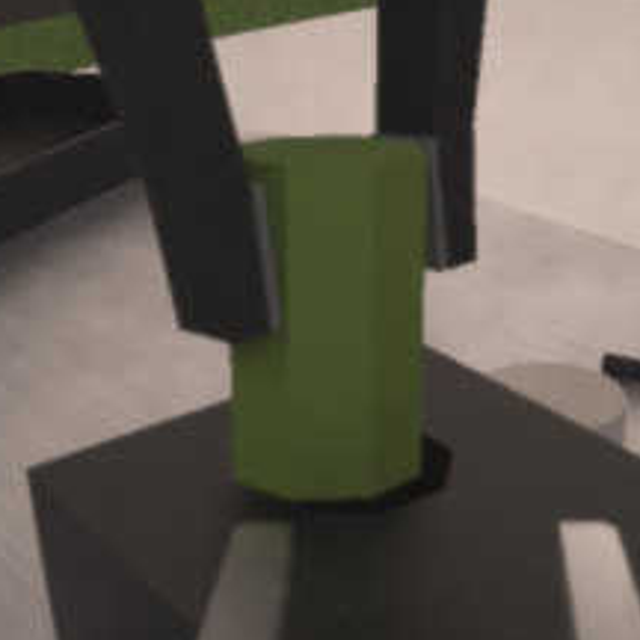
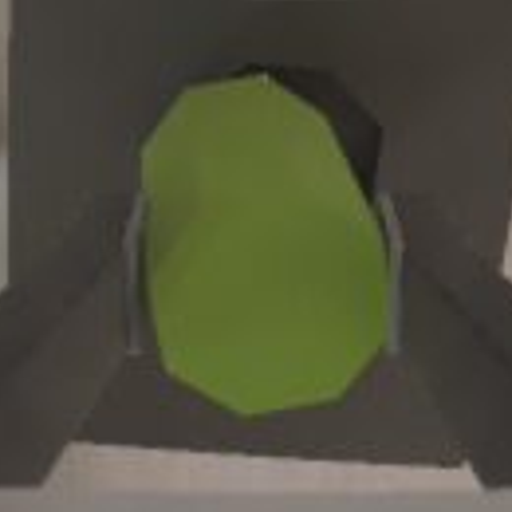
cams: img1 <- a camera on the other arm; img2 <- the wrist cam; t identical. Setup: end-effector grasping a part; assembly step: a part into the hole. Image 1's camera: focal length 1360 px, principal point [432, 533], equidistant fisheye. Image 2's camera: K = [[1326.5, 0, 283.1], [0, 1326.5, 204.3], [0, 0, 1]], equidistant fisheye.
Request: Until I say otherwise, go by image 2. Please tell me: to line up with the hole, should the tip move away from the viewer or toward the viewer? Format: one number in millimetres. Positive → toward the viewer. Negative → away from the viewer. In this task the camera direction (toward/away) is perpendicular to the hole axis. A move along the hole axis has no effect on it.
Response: +0.5
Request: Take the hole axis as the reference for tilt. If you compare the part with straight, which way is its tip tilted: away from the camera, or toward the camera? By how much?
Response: Away from the camera, 5 degrees
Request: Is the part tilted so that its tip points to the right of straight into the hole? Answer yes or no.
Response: no
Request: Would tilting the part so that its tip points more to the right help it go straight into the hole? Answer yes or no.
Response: yes
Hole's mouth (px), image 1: [354, 464]
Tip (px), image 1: [325, 462]
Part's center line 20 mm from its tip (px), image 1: [324, 334]
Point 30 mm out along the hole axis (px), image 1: [349, 280]
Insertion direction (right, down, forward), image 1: [0.00, 0.85, 0.53]
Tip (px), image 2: [239, 168]
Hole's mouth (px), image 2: [280, 158]
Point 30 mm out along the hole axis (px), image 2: [282, 252]
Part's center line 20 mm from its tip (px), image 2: [251, 219]
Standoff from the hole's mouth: 2.7 mm
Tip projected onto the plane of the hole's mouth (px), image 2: [240, 161]
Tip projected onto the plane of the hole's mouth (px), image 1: [326, 478]
